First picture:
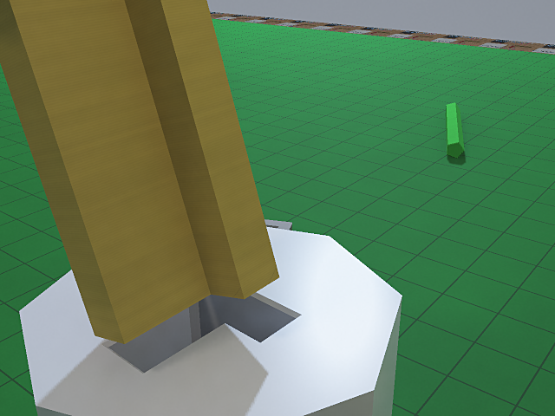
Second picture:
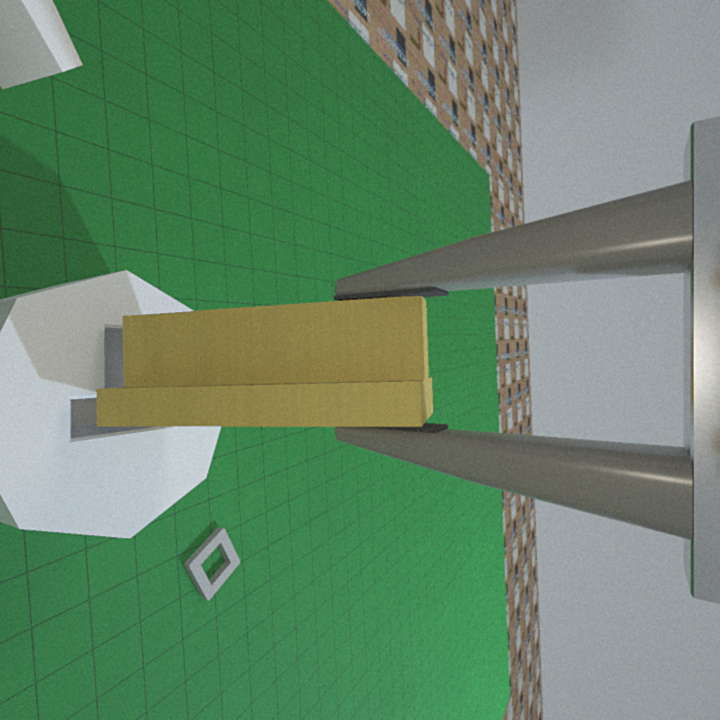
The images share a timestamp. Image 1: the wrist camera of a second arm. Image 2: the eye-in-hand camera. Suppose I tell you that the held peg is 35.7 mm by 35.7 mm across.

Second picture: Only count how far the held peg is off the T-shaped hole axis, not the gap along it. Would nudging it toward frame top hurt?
Yes

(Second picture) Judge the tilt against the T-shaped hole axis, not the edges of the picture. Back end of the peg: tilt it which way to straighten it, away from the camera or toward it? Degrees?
Toward the camera, 17°

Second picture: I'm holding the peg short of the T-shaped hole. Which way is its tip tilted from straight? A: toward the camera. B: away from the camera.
A

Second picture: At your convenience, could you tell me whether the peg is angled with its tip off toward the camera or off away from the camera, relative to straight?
Toward
